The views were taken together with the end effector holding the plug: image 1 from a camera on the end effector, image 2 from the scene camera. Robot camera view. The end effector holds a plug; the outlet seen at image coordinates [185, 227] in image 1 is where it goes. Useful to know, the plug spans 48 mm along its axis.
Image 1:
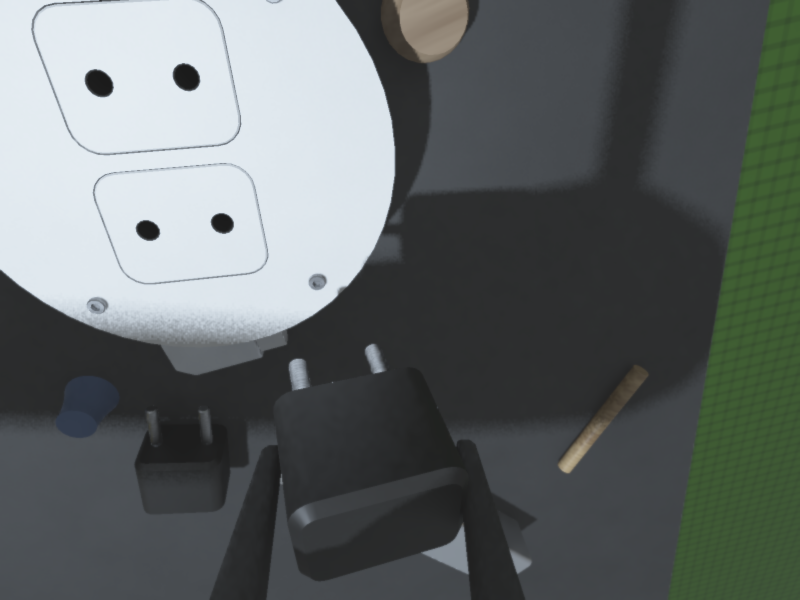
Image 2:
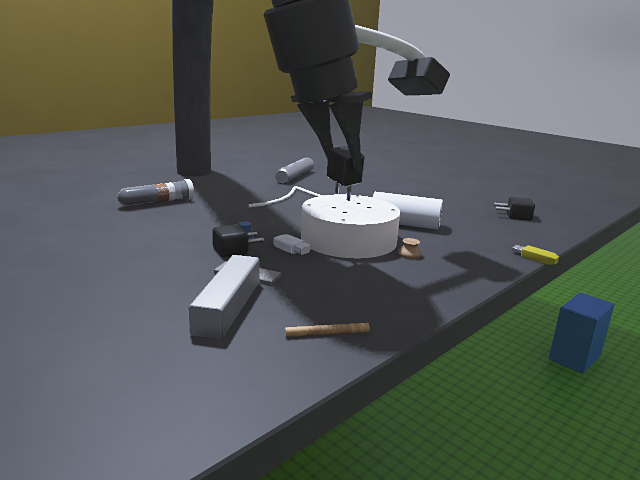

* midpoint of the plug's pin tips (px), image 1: [335, 356]
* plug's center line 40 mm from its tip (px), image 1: [374, 495]
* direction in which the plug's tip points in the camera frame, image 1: [-0.28, -0.58, 0.77]
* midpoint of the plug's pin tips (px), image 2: [342, 196]
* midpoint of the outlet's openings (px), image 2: [339, 209]
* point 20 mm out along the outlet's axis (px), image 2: [340, 192]
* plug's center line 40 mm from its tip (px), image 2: [345, 159]
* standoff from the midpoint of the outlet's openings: 28.2 mm
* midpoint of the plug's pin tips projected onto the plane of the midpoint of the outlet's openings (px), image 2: [340, 222]
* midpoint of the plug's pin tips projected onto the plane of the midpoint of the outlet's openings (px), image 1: [332, 298]
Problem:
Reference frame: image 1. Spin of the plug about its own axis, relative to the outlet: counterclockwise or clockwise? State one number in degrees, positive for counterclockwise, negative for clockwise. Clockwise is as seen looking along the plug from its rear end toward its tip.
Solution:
-1.4
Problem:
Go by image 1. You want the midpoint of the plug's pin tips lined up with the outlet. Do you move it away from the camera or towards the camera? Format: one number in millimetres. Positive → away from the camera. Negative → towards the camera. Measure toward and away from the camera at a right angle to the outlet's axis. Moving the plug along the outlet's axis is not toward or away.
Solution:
-13.3
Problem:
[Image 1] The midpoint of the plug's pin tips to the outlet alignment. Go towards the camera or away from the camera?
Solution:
towards
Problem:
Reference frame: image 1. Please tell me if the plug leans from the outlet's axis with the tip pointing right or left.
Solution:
left
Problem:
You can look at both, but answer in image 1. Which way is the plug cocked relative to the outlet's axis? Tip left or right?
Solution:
left
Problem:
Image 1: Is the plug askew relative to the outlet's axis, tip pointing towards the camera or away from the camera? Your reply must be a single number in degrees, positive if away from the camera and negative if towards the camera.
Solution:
-2.3
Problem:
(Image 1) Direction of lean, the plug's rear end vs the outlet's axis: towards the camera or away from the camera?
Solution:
away
